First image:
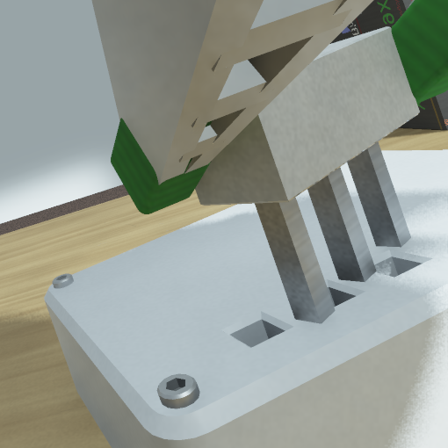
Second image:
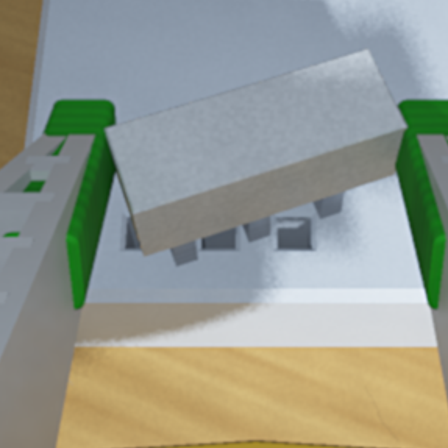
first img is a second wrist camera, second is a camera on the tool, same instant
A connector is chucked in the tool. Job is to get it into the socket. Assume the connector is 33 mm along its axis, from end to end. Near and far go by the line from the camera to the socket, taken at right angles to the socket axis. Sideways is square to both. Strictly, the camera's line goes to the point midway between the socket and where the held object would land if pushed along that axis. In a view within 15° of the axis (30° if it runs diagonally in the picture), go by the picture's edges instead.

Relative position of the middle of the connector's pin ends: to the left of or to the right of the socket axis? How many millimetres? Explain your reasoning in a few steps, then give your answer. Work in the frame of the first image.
Leading end at (357, 275), socket at (326, 294)
Gap along the axis ≈ 0.5 mm
Pushed straight in, it lands at (358, 278)
Its miss has a component of 36.6 px to the right
Scale that way ≈ 7.85 px/mm
Offset = 36.6 / 7.85 = 4.7 mm
So: Right, 4.7 mm
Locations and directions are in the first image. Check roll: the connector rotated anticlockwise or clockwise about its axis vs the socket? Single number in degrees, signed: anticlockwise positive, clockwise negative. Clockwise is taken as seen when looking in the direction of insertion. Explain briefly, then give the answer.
Across its leading end, its midline runs from (344, 274) to (370, 276)
Matched to the socket, that would run from (347, 272) to (367, 278)
So it's rolled about 20° anticlockwise
So: 20
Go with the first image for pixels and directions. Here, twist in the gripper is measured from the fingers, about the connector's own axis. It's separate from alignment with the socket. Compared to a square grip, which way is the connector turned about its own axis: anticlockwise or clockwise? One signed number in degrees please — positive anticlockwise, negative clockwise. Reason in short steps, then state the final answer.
Across its leading end, its midline runs from (344, 274) to (370, 276)
Square in the fingers, that would run from (347, 272) to (367, 278)
So it's rolled about 20° anticlockwise
So: 20
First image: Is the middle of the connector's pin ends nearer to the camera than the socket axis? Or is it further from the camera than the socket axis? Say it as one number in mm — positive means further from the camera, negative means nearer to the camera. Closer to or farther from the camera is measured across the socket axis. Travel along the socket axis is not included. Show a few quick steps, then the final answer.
The first image: leading end at (357, 275), socket at (326, 294)
The second image: leading end at (255, 229), socket at (218, 231)
Let g be the gap along the axis, d the offset away from the first image's camera, and s the offset to the right in the first image
s ≈ 4.7 mm
In the first image it looks 1.9 mm out along the axis: 0.9 g + 0.43 d - 0.01 s = 1.9
In the second image it looks 5.9 mm across the axis (right is positive): 0.67 d + 0.74 s = 5.9
Solving: g = 0.4 mm, d = 3.6 mm
So: 3.6
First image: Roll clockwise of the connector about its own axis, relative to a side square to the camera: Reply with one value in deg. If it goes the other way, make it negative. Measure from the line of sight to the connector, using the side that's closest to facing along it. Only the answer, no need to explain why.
32
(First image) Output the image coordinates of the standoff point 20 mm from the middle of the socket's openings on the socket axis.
(280, 163)
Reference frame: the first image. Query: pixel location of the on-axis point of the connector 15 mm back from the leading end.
(323, 178)
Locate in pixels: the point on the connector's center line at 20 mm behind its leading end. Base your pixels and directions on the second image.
(255, 171)
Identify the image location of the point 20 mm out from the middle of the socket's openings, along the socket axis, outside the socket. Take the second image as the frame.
(213, 173)
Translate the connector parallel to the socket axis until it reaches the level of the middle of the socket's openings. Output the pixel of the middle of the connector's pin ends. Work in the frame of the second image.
(255, 230)
